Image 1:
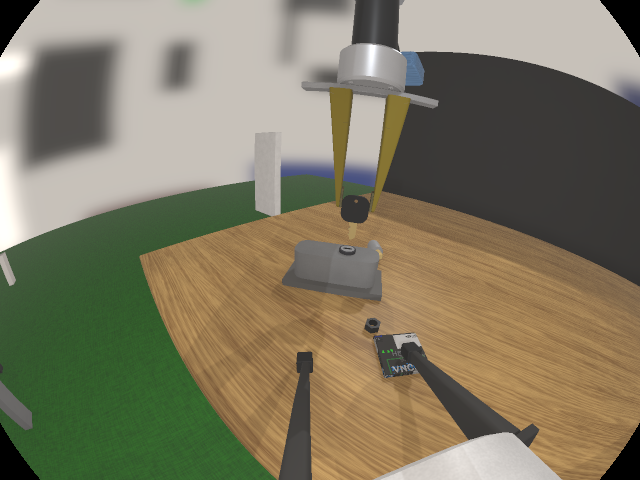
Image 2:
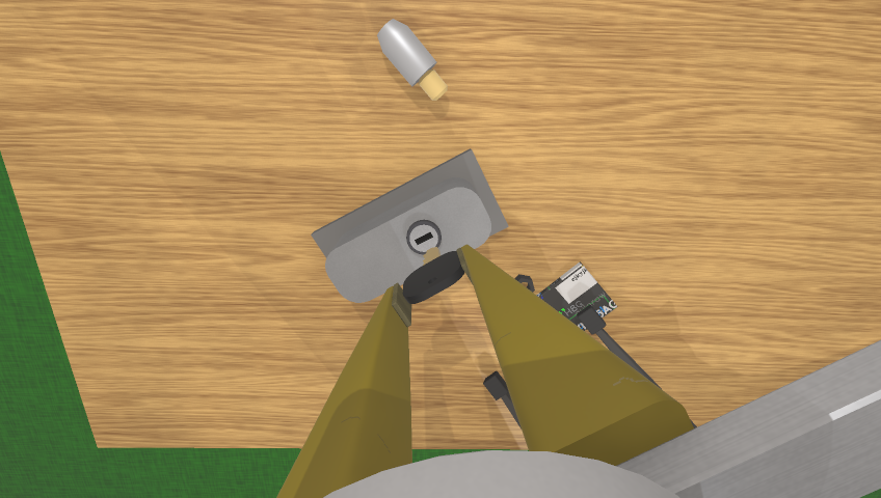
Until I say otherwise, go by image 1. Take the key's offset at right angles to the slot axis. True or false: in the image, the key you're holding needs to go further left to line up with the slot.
True
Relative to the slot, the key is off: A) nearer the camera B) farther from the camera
A
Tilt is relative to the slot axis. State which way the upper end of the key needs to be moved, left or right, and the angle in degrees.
Left, 2.5 degrees
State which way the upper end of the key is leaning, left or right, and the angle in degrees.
Right, 2.5 degrees
